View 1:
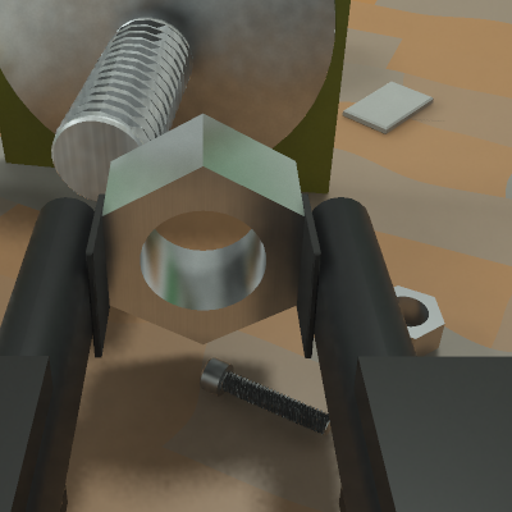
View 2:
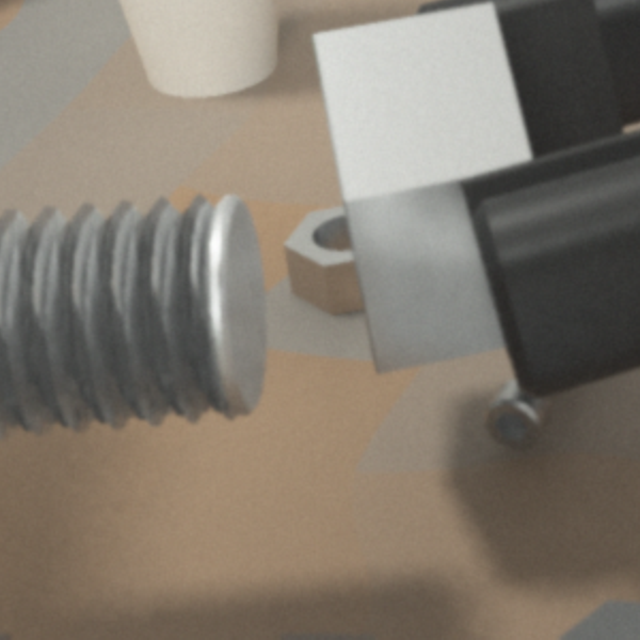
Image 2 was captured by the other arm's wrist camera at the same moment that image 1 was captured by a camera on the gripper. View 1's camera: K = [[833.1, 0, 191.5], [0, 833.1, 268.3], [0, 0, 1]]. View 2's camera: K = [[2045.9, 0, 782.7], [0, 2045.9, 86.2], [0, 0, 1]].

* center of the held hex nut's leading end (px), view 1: [203, 204]
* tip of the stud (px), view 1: [99, 163]
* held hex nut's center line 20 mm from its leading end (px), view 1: [203, 261]
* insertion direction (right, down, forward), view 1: [0.18, -0.64, 0.74]
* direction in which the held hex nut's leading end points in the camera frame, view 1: [0.01, -0.62, 0.78]
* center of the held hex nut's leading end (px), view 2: [344, 206]
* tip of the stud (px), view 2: [247, 304]
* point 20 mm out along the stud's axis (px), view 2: [440, 288]
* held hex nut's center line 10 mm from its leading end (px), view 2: [429, 190]
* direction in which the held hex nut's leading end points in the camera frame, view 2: [-0.96, 0.18, -0.21]
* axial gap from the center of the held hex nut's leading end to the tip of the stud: 7 mm
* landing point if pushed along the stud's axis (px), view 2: [279, 211]
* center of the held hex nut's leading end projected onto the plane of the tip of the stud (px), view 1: [208, 185]
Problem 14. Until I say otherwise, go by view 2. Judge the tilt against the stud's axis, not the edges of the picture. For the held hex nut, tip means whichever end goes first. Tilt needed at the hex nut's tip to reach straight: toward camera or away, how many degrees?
Away, 7.5°
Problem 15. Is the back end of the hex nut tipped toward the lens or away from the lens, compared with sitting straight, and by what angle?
Away from the lens, 7.5°
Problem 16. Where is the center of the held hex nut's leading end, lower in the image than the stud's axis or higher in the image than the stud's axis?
higher
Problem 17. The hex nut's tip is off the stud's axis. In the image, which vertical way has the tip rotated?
Down
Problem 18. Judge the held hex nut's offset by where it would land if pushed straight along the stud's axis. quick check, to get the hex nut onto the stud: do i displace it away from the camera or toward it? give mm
toward the camera, 23 mm
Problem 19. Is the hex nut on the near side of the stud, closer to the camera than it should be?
No
